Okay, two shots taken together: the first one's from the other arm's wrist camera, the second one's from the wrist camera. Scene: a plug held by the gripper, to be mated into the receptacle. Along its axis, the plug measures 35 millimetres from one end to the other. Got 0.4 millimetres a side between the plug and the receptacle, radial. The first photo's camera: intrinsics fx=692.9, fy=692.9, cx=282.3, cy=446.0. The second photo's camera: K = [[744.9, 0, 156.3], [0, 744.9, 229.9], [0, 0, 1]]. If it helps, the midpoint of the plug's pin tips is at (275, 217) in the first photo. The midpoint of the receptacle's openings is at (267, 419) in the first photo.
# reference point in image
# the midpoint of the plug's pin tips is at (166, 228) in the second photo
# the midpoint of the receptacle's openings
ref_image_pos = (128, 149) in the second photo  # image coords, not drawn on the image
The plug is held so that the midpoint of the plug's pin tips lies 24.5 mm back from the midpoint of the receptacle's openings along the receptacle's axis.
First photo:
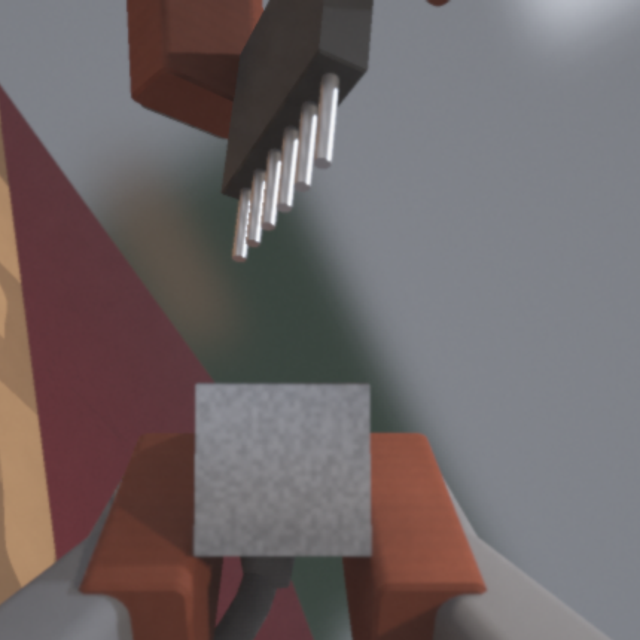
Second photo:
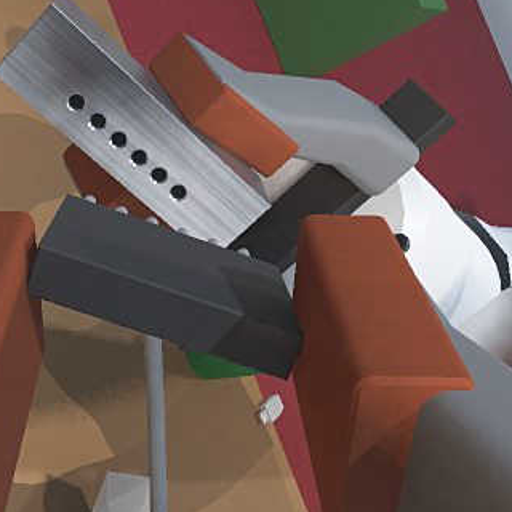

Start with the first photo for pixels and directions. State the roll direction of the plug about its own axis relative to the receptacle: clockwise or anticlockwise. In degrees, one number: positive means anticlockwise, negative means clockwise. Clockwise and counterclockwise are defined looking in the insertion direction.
24
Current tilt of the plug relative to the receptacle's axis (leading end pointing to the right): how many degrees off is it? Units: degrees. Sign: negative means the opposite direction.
-6
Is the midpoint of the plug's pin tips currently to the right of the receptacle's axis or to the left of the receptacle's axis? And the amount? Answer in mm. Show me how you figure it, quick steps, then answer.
Leading end at (275, 217), receptacle at (267, 419)
Gap along the axis ≈ 24.5 mm
Pushed straight in, it lands at (275, 411)
Its miss has a component of 7.4 px to the right
Scale that way ≈ 7.82 px/mm
Offset = 7.4 / 7.82 = 0.9 mm
Answer: 0.9 mm right
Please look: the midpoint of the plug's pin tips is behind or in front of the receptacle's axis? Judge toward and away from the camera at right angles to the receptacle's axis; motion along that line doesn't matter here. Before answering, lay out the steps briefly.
The first photo: leading end at (275, 217), receptacle at (267, 419)
The second photo: leading end at (166, 228), receptacle at (128, 149)
Let g be the gap along the axis, d the offset away from the first photo's camera, and s the offset to the right in the first photo
s ≈ 0.9 mm
In the first photo it looks 25.3 mm out along the axis: 0.99 g - 0.12 d = 25.3
In the second photo it looks 6.4 mm across the axis (right is positive): -0.77 d + 0.64 s = 6.4
Solving: g = 24.6 mm, d = -7.6 mm
Answer: In front
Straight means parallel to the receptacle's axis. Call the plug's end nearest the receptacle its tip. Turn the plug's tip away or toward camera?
away
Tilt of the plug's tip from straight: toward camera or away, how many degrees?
Toward, 8°
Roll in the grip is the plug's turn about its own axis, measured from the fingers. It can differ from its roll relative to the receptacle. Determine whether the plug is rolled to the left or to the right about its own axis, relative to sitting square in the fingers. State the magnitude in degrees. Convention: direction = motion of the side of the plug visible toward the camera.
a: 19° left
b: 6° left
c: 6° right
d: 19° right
a
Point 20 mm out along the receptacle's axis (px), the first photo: (267, 272)
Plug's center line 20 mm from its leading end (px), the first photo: (290, 81)
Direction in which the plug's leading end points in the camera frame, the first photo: [-0.10, 0.97, -0.22]
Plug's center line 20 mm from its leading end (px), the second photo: (166, 270)
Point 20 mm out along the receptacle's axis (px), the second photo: (127, 191)
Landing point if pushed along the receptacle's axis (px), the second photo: (162, 171)
